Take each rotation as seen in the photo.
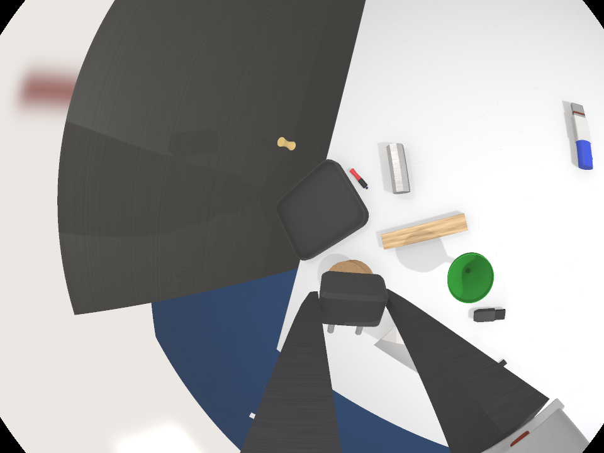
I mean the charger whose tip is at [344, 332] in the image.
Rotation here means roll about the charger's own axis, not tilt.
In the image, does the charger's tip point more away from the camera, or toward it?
Away

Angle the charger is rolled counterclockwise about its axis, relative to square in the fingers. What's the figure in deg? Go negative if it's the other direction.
-8
